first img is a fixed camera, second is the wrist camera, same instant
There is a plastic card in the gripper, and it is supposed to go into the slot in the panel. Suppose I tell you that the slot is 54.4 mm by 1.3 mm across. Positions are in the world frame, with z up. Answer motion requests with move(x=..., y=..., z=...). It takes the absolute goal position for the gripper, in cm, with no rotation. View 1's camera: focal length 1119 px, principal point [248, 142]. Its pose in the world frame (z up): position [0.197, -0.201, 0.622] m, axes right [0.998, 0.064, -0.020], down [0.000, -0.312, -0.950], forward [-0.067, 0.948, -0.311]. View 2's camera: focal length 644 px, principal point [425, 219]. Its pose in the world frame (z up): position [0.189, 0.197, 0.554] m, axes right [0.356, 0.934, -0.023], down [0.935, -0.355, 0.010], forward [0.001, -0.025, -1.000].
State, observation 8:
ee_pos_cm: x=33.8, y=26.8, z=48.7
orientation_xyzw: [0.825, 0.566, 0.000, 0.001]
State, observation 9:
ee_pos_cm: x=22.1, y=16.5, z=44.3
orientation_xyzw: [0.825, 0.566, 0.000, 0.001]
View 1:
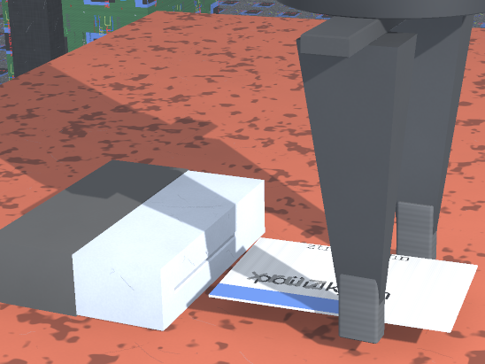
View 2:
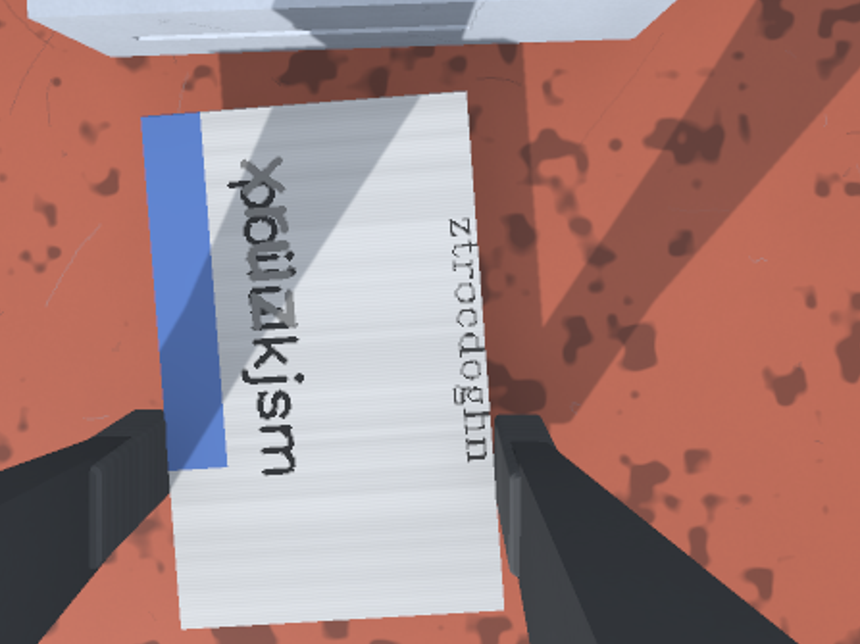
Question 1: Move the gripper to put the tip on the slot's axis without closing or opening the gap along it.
move(x=22.1, y=16.5, z=44.3)
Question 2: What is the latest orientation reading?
[0.825, 0.566, 0.000, 0.001]
